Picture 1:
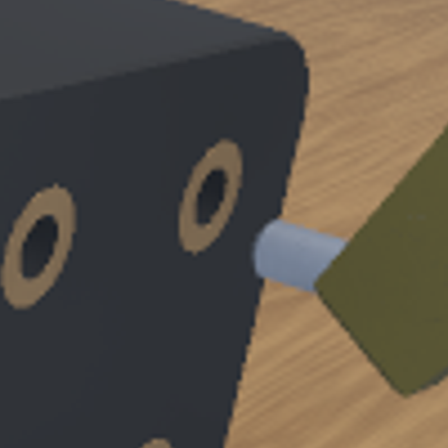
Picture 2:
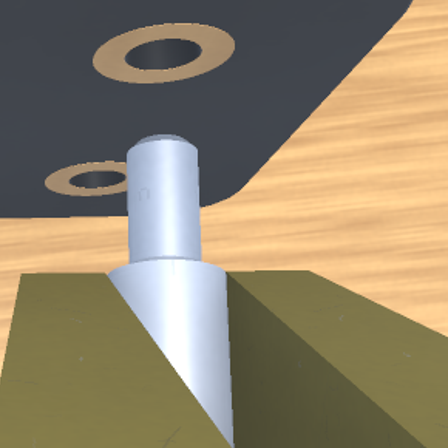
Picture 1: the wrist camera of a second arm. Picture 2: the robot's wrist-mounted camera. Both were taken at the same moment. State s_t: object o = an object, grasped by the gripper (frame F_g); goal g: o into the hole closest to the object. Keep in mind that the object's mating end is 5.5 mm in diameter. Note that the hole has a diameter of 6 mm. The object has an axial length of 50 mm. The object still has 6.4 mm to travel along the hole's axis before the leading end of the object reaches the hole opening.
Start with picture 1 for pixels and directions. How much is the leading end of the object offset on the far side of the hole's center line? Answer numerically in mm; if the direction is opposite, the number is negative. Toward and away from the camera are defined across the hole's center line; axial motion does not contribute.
1
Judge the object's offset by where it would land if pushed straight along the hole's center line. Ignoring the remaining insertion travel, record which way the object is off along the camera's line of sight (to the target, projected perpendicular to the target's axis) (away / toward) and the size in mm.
Away, 1 mm
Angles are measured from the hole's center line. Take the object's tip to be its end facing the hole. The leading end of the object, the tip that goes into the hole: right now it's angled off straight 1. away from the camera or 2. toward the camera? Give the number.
1
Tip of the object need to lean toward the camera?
Yes
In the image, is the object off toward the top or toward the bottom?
Bottom
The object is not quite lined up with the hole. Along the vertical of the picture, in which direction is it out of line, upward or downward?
Downward
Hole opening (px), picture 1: (210, 197)
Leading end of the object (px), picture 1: (263, 245)
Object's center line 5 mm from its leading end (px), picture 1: (310, 260)
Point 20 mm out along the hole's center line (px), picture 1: (403, 262)
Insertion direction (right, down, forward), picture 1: [-0.75, -0.35, 0.56]
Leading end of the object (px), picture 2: (161, 144)
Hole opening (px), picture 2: (162, 54)
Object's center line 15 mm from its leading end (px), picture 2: (167, 327)
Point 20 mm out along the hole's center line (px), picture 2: (183, 303)
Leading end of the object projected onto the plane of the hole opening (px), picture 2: (155, 69)
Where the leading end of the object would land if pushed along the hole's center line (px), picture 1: (203, 225)
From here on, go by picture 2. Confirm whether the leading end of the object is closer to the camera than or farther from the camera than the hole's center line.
Farther
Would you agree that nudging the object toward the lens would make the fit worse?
No
